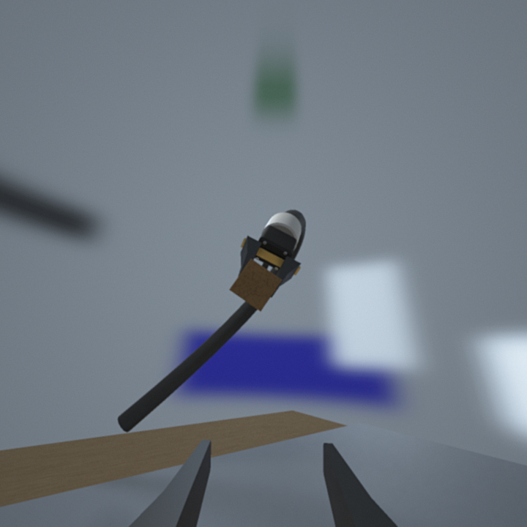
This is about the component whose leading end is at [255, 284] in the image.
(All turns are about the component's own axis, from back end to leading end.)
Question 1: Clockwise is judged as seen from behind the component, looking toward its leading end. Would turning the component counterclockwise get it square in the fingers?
No

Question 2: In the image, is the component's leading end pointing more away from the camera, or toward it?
Toward

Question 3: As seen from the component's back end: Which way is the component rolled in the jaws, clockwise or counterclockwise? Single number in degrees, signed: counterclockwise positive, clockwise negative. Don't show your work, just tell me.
7
